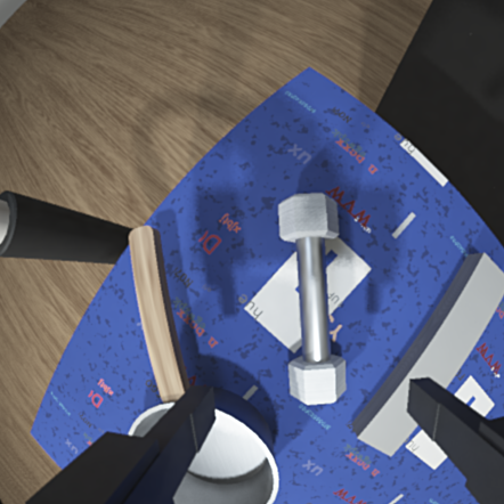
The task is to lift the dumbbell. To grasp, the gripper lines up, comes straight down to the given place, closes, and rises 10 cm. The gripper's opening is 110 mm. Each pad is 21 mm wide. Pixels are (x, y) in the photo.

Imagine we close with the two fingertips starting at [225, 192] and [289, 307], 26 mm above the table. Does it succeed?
No.
